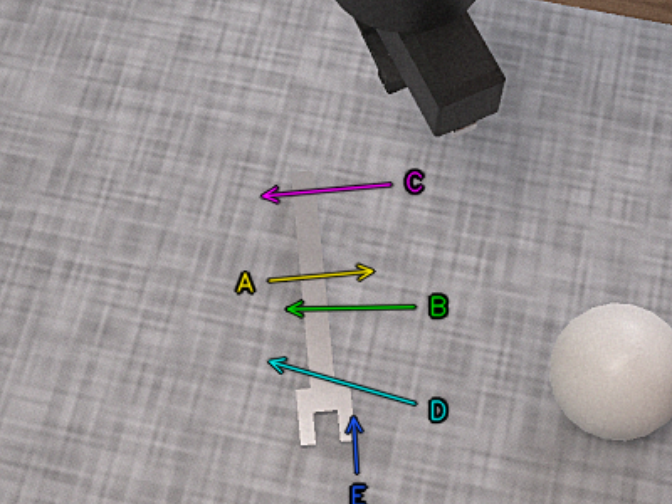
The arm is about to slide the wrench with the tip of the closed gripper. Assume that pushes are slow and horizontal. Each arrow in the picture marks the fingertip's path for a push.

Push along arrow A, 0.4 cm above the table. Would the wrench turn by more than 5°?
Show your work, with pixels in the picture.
The push goes from (269, 280) to (372, 271).
In the picture, it goes mostly right.
The center of mass is at (316, 316).
The push's line passes above the center of mass.
Pushing right, above the center of mass, turns it clockwise.
Answer: Yes.
